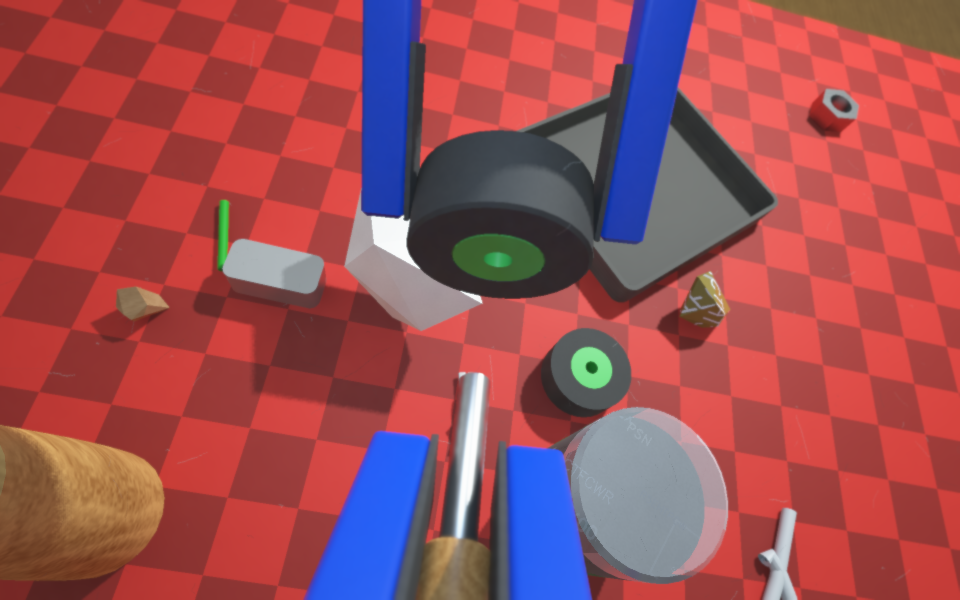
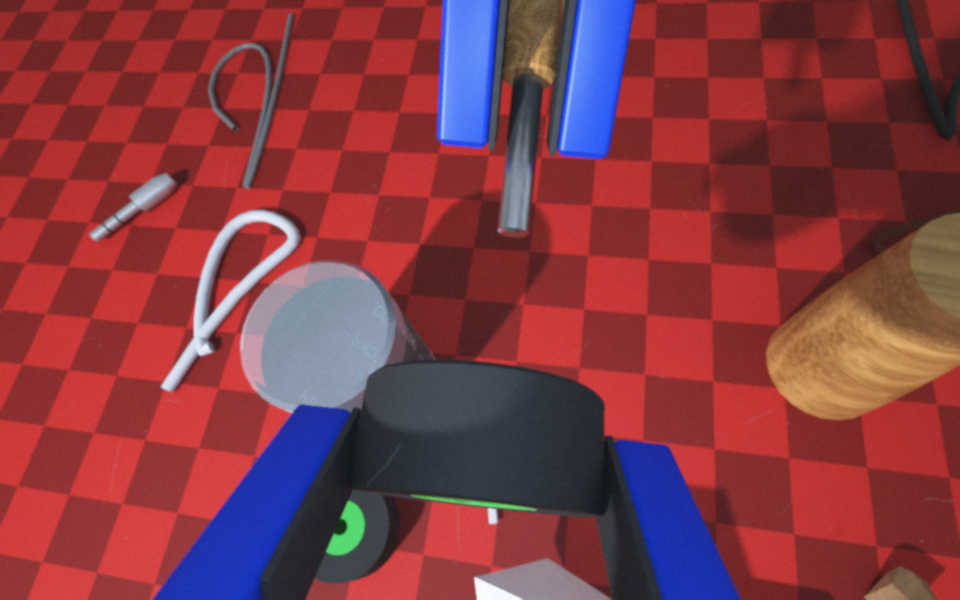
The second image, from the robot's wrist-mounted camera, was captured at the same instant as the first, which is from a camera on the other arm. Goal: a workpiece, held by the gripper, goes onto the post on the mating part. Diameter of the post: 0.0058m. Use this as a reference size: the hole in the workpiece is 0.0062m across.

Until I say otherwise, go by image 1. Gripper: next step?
Swing the workpiece's back end 17 degrees away from the camera, pivoting on its leading end. Shift the workpiece 2 mm left and 3 mm away from the camera. Then guide it straight on.
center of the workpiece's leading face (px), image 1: (498, 259)
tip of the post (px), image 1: (475, 379)
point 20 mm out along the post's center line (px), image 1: (483, 298)
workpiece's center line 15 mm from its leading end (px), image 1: (503, 202)
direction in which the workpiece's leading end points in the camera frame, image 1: [-0.10, 0.90, -0.42]
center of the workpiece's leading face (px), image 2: (485, 392)
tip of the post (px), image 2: (513, 234)
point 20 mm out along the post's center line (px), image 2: (502, 344)
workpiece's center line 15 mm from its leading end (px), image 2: (475, 484)
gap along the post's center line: 29 mm
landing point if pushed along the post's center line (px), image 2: (501, 229)
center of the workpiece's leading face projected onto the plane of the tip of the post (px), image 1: (488, 370)
